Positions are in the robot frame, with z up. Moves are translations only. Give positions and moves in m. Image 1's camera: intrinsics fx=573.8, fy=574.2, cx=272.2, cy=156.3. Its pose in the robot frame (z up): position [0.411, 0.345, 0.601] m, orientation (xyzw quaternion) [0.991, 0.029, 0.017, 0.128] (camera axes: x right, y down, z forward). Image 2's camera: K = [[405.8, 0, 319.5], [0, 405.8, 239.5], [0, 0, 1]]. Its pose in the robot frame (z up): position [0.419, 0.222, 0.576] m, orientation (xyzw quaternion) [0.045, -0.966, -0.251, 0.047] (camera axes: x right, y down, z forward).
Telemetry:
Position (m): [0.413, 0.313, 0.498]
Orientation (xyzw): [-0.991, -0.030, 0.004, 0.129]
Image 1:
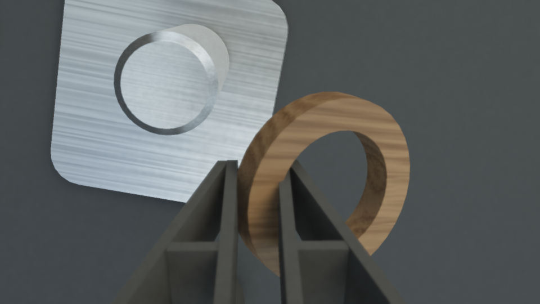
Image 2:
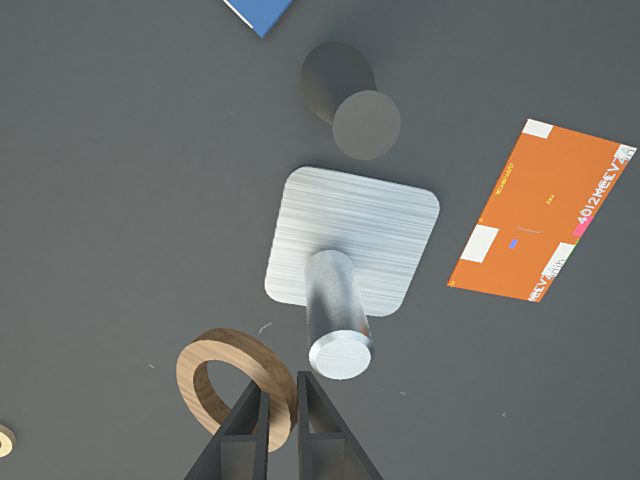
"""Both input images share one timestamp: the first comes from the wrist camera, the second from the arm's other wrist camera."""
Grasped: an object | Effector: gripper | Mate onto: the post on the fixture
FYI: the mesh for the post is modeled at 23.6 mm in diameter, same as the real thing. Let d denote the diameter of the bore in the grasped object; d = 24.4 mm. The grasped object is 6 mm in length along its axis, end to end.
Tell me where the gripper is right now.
[0.413, 0.313, 0.498]

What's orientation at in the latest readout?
[-0.991, -0.030, 0.004, 0.129]

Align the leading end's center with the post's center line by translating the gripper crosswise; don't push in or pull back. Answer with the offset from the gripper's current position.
[-0.033, 0.014, 0.000]
